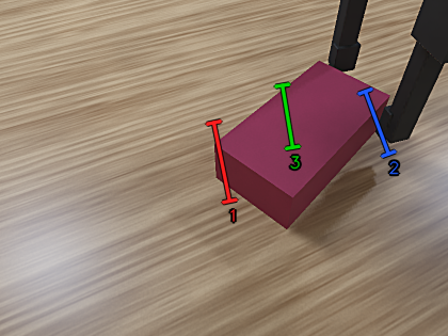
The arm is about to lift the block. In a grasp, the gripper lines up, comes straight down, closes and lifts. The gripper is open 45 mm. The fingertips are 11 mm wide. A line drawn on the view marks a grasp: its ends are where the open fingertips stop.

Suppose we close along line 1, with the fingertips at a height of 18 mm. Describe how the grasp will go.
It slips out as the fingers close.
